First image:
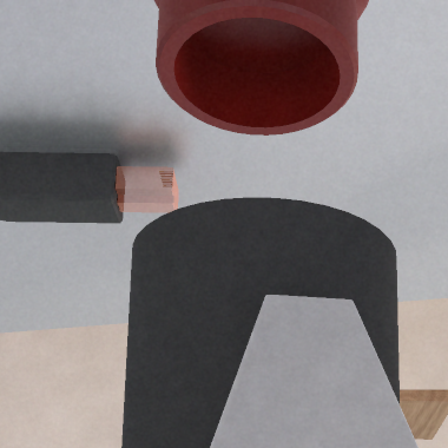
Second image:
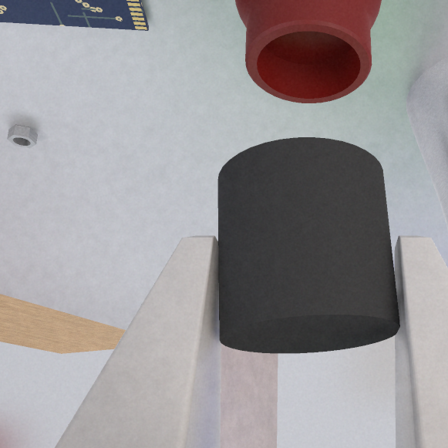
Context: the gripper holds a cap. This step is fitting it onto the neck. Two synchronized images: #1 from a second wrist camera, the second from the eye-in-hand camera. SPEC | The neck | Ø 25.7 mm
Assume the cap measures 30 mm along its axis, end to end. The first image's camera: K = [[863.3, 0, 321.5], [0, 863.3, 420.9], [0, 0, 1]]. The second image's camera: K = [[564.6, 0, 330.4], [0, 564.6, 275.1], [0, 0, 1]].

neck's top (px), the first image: (257,77)
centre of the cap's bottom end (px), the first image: (265,258)
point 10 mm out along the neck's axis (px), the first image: (255,145)
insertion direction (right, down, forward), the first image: [0.00, -0.96, 0.28]
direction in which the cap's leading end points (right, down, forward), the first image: [0.00, -0.97, 0.23]
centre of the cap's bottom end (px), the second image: (301,180)
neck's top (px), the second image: (308,67)
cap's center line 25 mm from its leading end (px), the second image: (309,309)
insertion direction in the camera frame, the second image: [-0.02, -0.95, 0.30]
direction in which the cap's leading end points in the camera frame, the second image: [-0.07, -0.95, 0.30]
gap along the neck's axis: 26 mm
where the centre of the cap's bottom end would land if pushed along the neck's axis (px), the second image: (301,63)
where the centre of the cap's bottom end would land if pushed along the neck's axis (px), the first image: (269,70)
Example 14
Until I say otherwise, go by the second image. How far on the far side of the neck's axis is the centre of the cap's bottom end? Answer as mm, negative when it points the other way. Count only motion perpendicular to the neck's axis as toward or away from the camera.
-1
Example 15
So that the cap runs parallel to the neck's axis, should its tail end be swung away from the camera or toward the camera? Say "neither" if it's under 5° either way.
neither
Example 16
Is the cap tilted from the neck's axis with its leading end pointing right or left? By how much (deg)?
left, 3.1°
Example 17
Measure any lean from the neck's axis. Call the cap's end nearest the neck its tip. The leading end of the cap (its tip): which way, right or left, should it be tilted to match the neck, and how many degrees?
Right, 3.1°
